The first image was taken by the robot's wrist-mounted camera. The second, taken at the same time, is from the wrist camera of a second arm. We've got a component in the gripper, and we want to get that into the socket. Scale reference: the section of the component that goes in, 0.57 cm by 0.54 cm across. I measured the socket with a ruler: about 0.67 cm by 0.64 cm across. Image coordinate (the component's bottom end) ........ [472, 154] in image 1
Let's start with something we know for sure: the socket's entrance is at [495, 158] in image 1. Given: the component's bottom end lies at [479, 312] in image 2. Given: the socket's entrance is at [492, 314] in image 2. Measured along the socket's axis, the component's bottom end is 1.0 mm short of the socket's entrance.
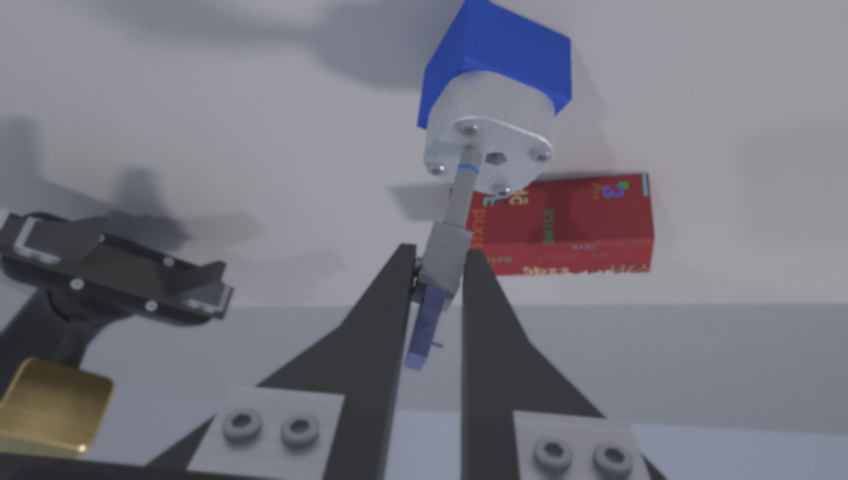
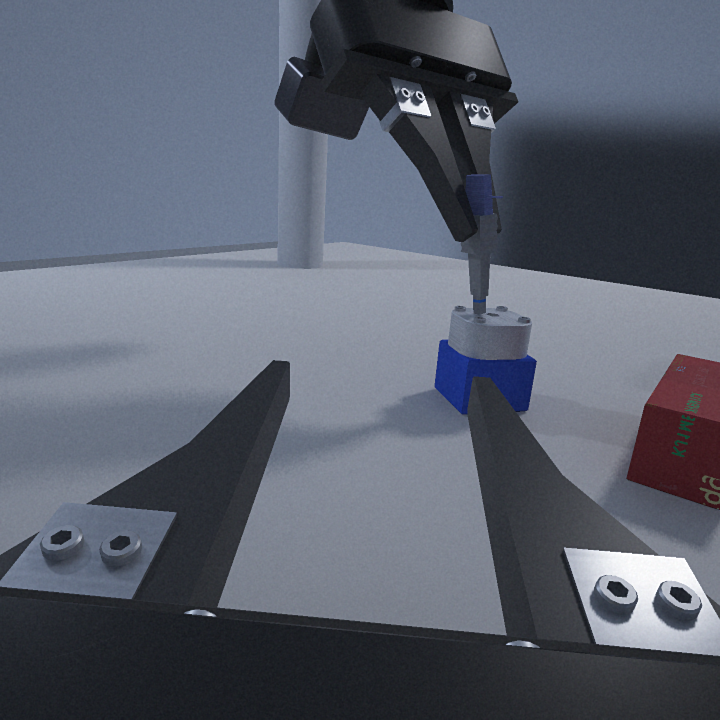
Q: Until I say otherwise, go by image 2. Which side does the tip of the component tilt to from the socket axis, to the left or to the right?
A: right
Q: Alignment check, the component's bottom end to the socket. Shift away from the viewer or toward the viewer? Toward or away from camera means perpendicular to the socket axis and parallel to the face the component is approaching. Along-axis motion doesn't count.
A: away
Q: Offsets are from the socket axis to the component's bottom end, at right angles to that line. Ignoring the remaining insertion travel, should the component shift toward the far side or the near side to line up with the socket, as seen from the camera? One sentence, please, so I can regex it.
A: It should shift toward the far side.
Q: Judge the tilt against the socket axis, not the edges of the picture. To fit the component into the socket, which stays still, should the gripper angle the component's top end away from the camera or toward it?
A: Angle the top end 5 degrees away from the camera.
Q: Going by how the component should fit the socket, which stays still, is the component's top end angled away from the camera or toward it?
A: The top end is angled 5 degrees toward the camera.
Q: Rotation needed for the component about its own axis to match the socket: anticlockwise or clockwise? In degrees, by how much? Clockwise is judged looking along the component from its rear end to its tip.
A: clockwise, 14°
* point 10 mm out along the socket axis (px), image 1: [494, 189]
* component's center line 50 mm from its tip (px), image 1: [426, 320]
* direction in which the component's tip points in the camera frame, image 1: [0.25, -0.83, 0.49]
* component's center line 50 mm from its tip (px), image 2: [478, 199]
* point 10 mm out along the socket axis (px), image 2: [495, 293]
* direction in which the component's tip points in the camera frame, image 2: [0.09, 0.93, 0.36]
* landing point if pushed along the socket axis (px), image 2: [479, 314]
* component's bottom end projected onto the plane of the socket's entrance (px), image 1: [472, 151]
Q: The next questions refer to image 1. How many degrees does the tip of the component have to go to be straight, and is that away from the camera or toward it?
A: 4°, toward the camera
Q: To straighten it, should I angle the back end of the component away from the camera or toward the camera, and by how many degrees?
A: Away from the camera, 4 degrees
